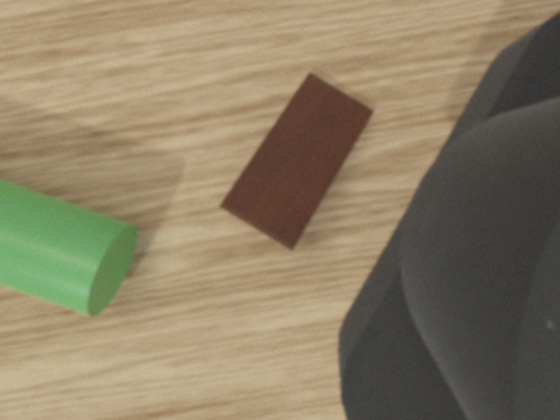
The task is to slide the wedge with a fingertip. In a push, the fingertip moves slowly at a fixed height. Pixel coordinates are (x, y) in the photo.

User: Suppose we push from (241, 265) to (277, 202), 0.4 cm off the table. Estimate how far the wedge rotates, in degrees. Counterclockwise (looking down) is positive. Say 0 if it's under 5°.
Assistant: 0

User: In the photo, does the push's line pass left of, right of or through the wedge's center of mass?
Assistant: Through it

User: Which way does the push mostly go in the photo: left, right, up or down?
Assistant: up
